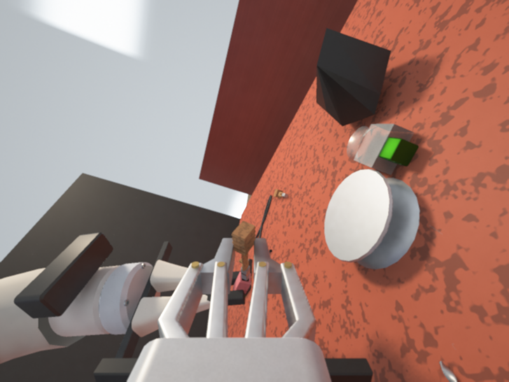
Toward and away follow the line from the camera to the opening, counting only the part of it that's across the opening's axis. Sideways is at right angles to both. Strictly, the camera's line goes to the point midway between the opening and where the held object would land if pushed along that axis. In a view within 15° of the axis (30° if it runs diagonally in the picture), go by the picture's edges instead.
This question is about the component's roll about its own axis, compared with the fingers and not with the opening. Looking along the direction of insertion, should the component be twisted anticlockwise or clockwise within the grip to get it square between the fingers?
anticlockwise

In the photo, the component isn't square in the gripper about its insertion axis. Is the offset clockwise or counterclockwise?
Clockwise

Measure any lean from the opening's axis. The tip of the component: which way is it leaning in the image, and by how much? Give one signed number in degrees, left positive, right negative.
-16°

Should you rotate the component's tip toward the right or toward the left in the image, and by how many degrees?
Toward the left, 16°

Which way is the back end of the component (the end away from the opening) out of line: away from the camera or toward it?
Toward it

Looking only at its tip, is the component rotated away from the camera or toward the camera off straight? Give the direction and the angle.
Away from the camera, 7°

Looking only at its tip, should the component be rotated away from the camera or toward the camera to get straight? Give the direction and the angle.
Toward the camera, 7°

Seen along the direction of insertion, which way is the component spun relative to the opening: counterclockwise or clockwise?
It's spun clockwise.

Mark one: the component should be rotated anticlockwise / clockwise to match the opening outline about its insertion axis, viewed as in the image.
anticlockwise
